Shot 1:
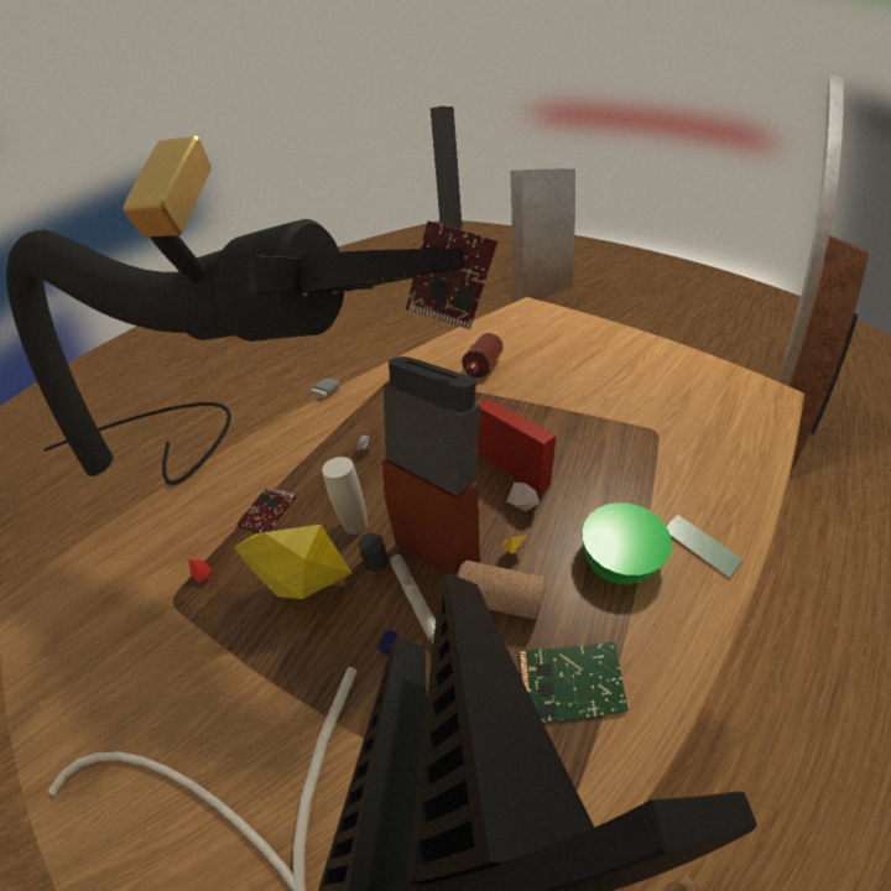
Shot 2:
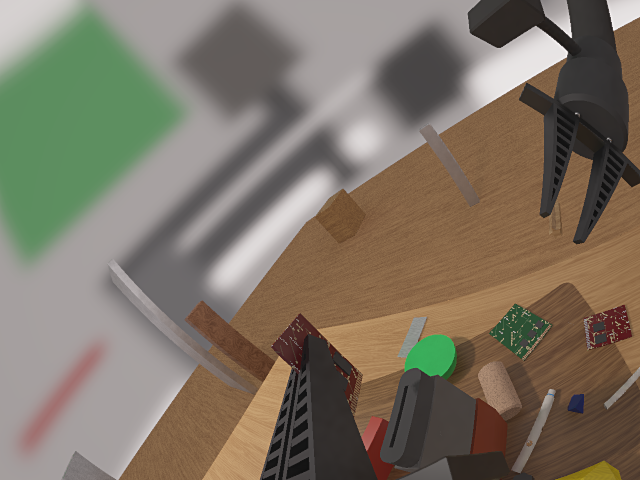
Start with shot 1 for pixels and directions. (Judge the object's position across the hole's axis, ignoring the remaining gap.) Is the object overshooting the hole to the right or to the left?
right
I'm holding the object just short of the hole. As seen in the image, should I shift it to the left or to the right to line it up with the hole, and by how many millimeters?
To the left, 3.6 mm
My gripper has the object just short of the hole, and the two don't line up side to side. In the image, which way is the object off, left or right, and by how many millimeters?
Right, 3.6 mm
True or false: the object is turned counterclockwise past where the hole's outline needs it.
True
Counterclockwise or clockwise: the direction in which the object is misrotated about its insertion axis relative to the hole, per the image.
counterclockwise
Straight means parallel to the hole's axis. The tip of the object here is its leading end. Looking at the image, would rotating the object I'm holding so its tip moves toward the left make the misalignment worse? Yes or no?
Yes
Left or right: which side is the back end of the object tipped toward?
Right
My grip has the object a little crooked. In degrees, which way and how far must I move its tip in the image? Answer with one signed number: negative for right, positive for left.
-12°
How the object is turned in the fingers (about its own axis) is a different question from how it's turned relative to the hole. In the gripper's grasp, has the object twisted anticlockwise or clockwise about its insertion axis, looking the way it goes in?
Anticlockwise
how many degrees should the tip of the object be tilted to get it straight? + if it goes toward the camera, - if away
+7°
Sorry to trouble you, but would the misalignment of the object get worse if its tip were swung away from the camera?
Yes
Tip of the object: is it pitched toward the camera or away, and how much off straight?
Away, 7°
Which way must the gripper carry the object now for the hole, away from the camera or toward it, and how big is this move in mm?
Toward the camera, 2.6 mm.
